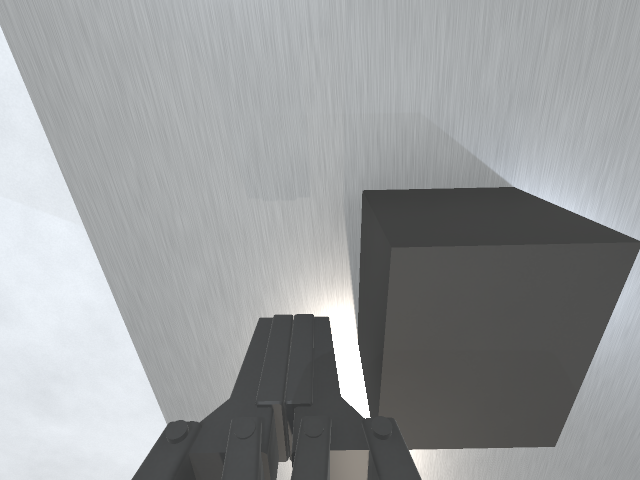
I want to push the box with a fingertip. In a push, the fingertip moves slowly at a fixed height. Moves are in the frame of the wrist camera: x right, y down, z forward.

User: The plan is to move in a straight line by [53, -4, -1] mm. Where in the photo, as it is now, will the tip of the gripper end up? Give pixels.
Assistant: [441, 330]

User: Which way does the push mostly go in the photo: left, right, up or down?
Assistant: right

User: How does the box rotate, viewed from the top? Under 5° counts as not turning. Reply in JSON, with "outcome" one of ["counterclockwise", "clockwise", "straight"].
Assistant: {"outcome": "straight"}

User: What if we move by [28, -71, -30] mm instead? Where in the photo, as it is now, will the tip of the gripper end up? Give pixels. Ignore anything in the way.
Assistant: [390, 110]

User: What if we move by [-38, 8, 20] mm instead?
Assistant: [209, 344]

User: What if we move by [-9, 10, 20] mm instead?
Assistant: [277, 348]

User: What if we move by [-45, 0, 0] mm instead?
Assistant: [171, 339]

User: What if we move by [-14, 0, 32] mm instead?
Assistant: [271, 318]

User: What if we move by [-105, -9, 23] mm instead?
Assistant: [59, 302]

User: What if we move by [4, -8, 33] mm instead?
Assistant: [310, 300]

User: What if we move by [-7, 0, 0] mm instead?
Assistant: [275, 339]
